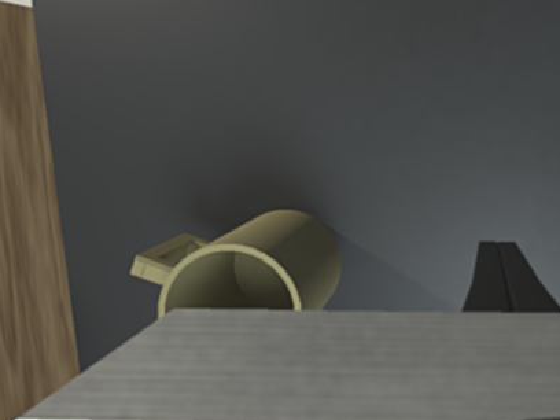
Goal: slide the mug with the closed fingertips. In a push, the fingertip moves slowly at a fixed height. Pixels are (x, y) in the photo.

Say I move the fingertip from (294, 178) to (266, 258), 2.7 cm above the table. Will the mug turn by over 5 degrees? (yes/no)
no
